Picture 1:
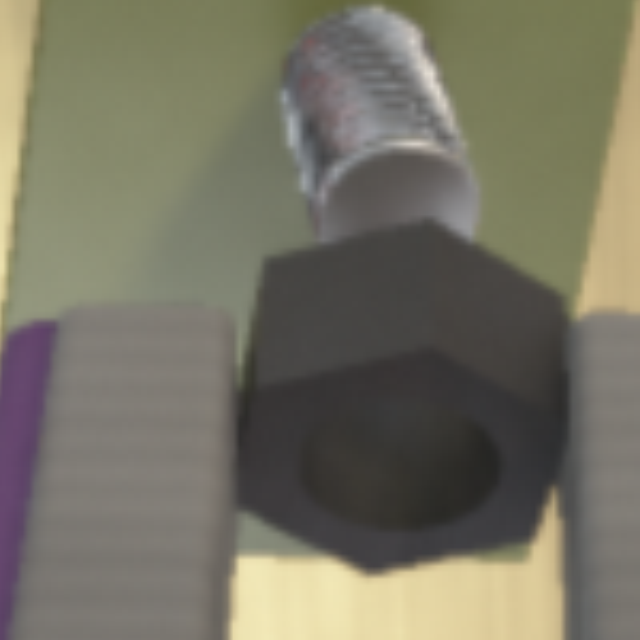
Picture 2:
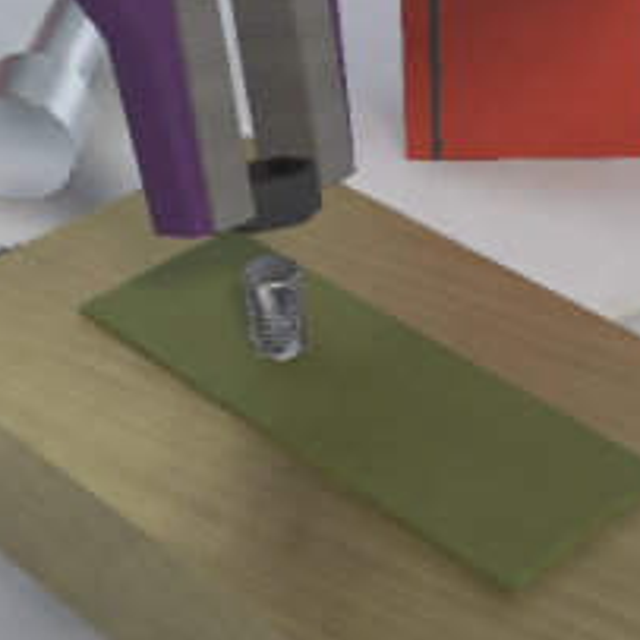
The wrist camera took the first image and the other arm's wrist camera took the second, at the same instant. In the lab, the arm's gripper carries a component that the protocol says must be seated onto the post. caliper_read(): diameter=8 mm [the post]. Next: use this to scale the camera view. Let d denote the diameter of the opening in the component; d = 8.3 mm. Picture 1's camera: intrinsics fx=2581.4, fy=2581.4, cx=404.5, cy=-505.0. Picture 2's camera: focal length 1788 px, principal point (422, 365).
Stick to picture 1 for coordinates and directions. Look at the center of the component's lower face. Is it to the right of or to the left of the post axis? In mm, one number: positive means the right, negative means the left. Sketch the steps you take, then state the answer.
Leading end at (401, 329), post at (398, 217)
Gap along the axis ≈ 7.5 mm
Pushed straight on, it lands at (374, 230)
Its miss has a component of 26.1 px to the left
Scale that way ≈ 22.19 px/mm
Offset = 26.1 / 22.19 = 1.2 mm
Final answer: -1.2
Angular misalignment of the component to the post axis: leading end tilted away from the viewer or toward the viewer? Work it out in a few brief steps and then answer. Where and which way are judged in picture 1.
Leading end at (401, 329)
10 mm back along its center line: (398, 536)
If it were straight, that would be at (442, 484)
The difference has a component of 45.3 px away from the viewer
At about 21.0 px/mm, that's 45.3 / 21.0 = 2.2 mm
Its back end leans asin(2.2 / 10) = 13° that way, so its leading end points toward the viewer
Final answer: toward
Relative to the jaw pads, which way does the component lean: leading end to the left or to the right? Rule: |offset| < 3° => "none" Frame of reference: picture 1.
none
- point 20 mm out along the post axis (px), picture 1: (481, 512)
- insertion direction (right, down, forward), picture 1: [-0.16, -0.30, 0.94]
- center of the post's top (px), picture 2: (272, 269)
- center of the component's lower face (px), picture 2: (270, 218)
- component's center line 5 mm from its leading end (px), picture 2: (264, 183)
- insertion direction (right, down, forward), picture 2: [0.02, 0.80, 0.60]
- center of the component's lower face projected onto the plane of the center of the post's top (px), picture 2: (274, 264)
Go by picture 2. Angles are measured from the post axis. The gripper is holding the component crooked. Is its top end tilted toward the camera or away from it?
away
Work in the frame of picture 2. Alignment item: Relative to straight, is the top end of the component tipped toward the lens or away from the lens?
The top end is tipped 17° away from the lens.
